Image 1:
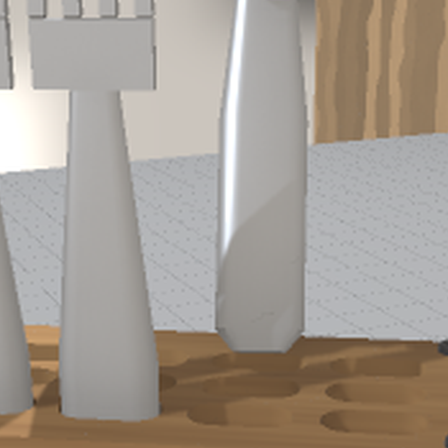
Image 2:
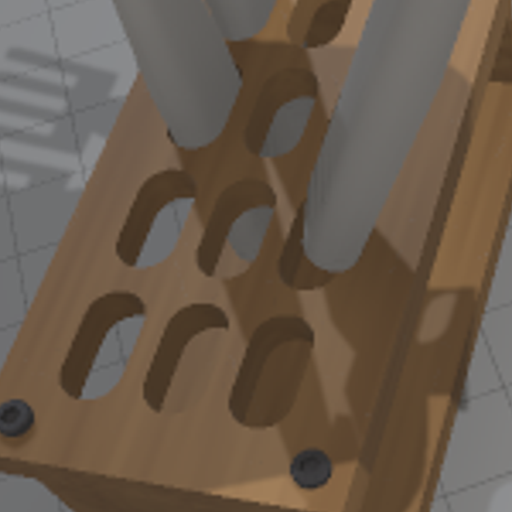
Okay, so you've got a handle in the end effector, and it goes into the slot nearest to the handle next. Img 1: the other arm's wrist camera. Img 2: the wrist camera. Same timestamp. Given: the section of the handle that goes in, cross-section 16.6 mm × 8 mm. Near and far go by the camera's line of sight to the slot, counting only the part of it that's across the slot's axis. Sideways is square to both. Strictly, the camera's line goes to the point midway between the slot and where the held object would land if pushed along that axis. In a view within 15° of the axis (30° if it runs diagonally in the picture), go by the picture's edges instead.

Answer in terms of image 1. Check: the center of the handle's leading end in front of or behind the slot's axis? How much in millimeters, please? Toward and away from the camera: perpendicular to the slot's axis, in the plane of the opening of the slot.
2 mm behind
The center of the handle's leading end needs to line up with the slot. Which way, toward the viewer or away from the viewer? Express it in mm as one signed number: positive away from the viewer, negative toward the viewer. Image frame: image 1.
-2
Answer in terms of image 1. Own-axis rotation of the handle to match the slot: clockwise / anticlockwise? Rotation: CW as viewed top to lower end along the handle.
clockwise
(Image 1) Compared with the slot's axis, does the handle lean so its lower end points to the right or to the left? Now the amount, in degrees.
1° left
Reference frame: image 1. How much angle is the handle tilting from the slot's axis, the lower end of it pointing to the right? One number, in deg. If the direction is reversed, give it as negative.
-1
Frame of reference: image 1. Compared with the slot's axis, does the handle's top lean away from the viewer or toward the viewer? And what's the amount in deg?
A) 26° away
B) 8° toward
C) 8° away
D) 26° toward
A
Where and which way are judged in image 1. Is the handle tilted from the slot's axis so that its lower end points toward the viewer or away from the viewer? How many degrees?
26° toward
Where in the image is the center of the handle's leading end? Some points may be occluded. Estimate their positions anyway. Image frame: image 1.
(259,351)
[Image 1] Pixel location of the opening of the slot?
(258,361)
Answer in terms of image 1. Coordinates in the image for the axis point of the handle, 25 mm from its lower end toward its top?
(261,218)
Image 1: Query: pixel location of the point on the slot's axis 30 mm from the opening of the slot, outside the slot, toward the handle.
(259,199)
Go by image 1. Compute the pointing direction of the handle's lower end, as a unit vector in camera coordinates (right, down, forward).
[-0.02, 1.00, -0.03]
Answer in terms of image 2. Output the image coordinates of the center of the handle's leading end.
(327,234)
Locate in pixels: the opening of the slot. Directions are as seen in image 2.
(318,238)
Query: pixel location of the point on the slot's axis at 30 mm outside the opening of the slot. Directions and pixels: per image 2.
(256,92)
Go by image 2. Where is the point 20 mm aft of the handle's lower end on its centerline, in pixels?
(360,154)
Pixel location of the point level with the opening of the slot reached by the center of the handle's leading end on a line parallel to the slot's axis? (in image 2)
(330,239)
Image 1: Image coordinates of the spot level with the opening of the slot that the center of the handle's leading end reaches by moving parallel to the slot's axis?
(259,358)
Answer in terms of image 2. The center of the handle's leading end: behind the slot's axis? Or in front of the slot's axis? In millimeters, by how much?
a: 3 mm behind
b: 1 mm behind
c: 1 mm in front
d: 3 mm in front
c
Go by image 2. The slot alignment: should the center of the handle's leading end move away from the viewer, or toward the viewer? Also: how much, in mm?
1 mm away
